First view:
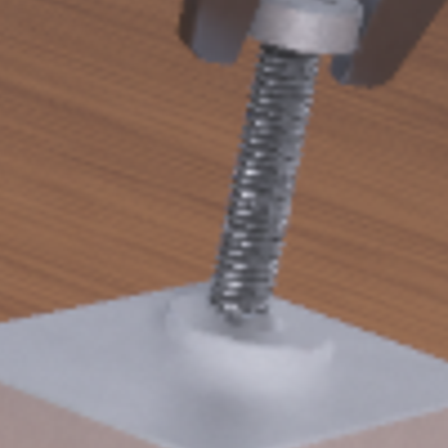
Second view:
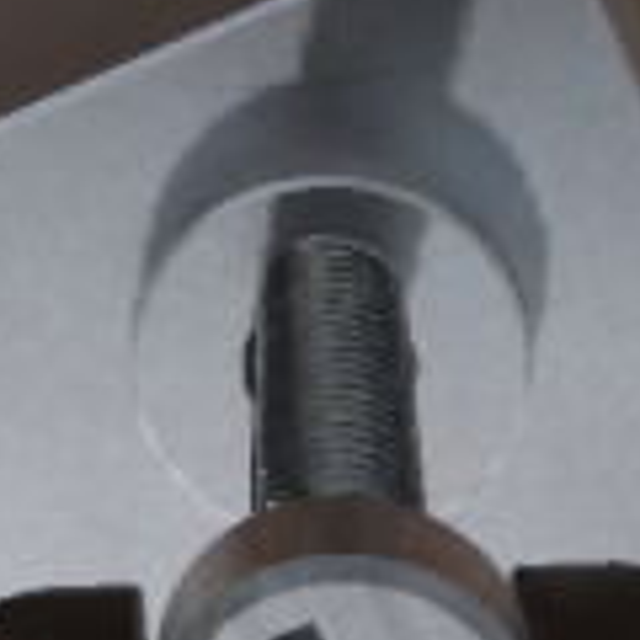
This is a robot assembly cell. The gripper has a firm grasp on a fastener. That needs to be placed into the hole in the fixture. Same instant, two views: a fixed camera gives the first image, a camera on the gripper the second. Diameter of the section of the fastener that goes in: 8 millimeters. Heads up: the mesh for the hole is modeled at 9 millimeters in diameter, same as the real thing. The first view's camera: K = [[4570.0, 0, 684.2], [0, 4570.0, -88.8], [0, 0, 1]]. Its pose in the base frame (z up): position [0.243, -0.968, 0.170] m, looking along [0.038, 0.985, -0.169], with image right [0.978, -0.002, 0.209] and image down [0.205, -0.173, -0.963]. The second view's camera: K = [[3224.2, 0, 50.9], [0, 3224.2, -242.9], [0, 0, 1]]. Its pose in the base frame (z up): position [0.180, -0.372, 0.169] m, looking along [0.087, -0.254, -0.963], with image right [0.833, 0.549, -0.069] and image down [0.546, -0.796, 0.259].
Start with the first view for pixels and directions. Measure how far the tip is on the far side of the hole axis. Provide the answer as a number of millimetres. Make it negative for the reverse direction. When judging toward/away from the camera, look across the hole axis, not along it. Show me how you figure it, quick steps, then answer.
The first view: tip at (237, 308), hole at (251, 319)
The second view: tip at (331, 302), hole at (329, 367)
Let g be the gap along the axis, d the offset away from the first view's camera, and s the offset to the right in the first view
s ≈ -1.9 mm
In the first view it looks 1.0 mm out along the axis: 0.96 g + 0.27 d = 1.0
In the second view it looks -3.2 mm out along the axis: 0.43 g - 0.75 d + 0.51 s = -3.2
Solving: g = 0.2 mm, d = 3.1 mm
Answer: 3.1
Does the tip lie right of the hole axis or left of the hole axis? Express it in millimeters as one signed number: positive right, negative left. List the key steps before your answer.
Tip at (237, 308), hole at (251, 319)
Gap along the axis ≈ 0.1 mm
Pushed straight in, it lands at (237, 310)
Its miss has a component of 15.7 px left
Scale that way ≈ 8.26 px/mm
Offset = 15.7 / 8.26 = 1.9 mm
Answer: -1.9
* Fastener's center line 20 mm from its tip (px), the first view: (269, 152)
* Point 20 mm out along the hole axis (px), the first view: (283, 162)
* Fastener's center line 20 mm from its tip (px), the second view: (337, 491)
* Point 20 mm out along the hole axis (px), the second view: (336, 563)
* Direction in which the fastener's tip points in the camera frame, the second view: [0.07, -0.26, 0.96]
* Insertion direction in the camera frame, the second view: [0.07, -0.26, 0.96]
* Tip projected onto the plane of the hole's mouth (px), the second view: (331, 301)
